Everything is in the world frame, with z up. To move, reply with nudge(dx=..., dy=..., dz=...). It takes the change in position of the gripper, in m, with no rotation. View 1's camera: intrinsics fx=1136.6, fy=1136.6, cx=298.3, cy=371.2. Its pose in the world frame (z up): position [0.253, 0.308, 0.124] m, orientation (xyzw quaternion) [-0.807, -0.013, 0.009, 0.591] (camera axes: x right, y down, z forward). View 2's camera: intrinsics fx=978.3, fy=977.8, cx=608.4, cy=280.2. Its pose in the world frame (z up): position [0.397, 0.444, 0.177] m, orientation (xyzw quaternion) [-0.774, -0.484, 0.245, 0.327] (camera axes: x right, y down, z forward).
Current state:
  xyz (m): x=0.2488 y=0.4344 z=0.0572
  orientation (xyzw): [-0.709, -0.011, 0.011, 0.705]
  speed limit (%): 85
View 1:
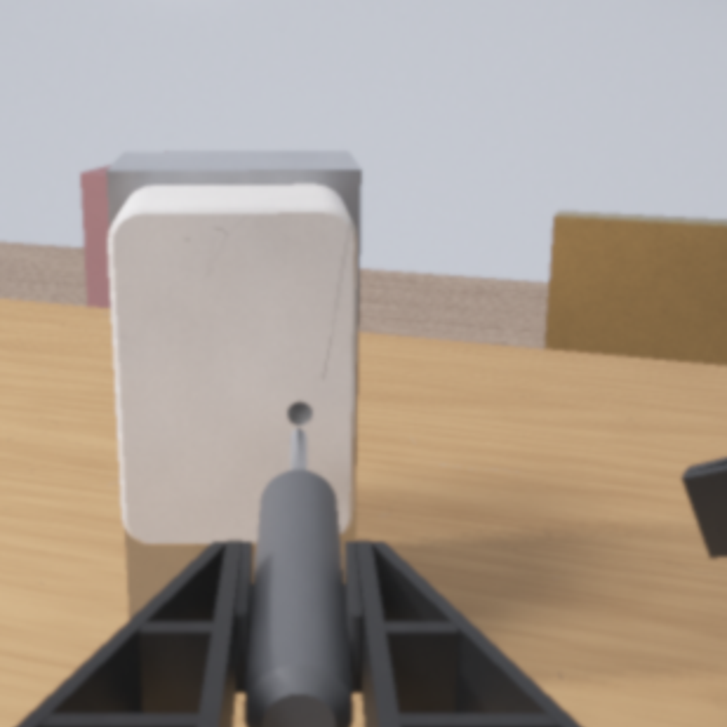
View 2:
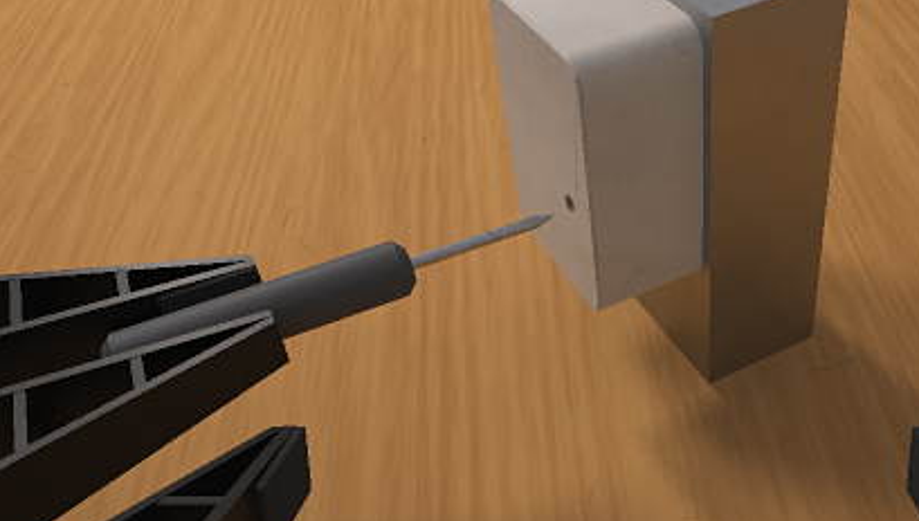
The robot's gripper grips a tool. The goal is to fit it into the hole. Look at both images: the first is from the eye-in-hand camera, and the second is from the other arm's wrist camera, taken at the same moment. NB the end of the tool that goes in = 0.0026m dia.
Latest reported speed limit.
85%
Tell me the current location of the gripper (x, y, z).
x=0.2488 y=0.4344 z=0.0572
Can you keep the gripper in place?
nudge(dx=0.0000, dy=0.0000, dz=0.0000)
